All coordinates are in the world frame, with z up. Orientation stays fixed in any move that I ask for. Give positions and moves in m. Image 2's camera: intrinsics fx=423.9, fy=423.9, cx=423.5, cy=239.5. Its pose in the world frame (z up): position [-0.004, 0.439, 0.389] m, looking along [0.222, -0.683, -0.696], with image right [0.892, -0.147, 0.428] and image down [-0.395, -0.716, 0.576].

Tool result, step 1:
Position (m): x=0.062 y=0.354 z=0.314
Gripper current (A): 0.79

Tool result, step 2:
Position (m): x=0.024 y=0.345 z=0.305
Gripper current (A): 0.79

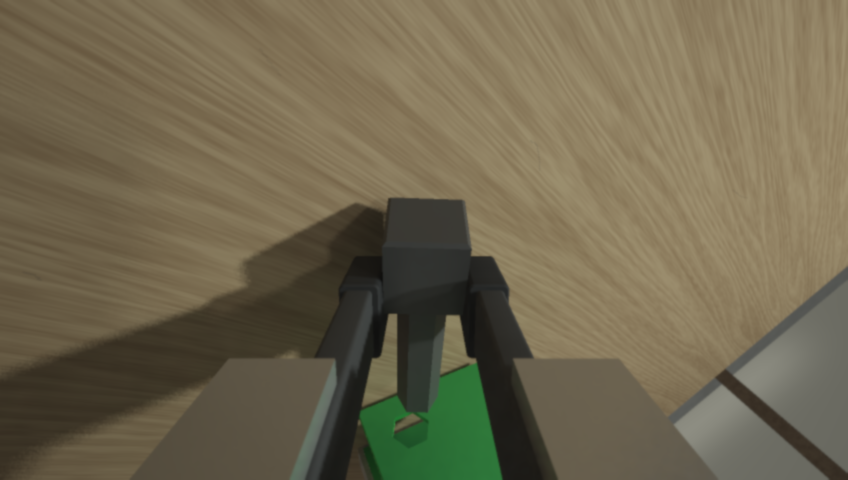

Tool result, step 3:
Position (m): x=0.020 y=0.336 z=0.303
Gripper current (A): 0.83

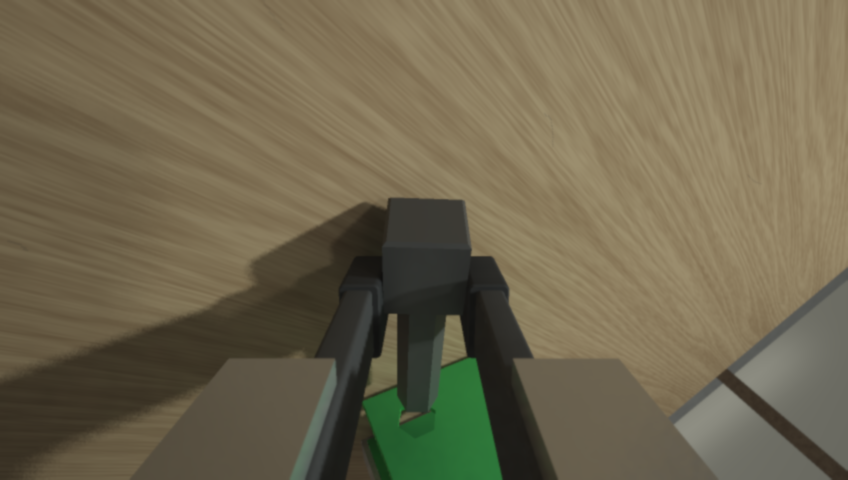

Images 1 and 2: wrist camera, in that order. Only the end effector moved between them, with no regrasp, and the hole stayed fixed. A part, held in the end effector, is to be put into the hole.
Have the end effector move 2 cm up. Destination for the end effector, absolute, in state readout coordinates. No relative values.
x=0.020 y=0.336 z=0.323
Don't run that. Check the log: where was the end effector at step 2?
x=0.024 y=0.345 z=0.305
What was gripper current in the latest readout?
0.83 A
